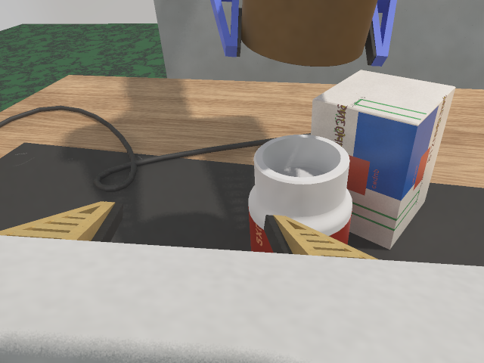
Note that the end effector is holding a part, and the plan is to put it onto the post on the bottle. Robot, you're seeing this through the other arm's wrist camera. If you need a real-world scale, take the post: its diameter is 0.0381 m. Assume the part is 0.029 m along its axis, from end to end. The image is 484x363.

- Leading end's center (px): (301, 40)
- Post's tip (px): (300, 155)
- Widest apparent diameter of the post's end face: 92 px
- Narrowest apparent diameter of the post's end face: 47 px
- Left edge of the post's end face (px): (255, 154)
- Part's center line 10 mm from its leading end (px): (306, 11)
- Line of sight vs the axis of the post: 59°
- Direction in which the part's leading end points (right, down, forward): [-0.07, 0.75, 0.65]
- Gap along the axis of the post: 42.6 mm
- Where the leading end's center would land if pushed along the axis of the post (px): (298, 145)
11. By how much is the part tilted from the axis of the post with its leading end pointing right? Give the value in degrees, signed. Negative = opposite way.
-8
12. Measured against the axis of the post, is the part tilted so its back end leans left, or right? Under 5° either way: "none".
Right
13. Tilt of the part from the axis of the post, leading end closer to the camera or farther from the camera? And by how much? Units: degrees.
5° farther
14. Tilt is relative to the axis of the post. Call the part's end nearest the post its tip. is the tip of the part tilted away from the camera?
yes
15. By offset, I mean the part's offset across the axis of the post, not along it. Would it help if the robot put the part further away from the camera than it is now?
No
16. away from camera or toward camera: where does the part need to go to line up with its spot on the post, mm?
toward camera, 8.2 mm
